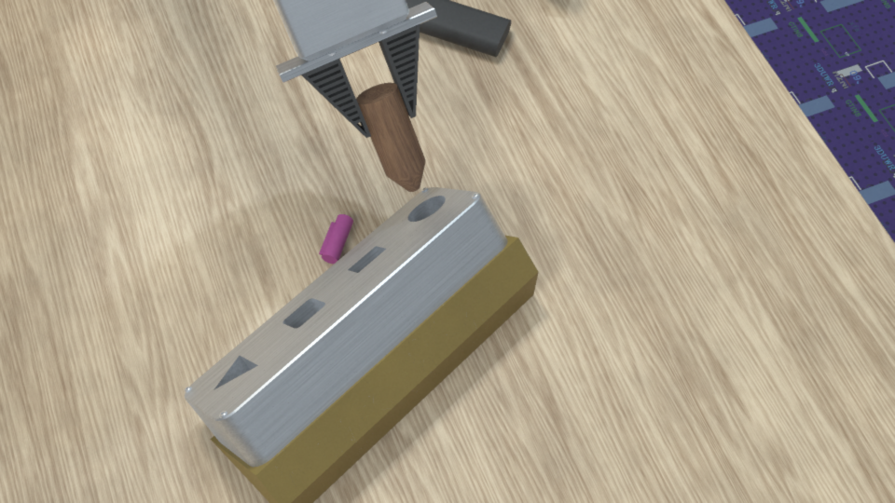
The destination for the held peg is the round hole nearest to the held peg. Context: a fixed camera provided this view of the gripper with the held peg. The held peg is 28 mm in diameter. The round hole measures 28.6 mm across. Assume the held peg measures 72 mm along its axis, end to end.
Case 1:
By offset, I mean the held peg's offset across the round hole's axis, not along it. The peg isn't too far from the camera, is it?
Yes, it is.

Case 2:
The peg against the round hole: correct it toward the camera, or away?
toward the camera

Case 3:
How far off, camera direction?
9.8 mm too far from the camera.

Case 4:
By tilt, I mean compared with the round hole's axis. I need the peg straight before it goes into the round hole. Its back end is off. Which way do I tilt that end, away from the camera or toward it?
Away from the camera.

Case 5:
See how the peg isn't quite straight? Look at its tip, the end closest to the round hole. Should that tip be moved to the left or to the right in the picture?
Right
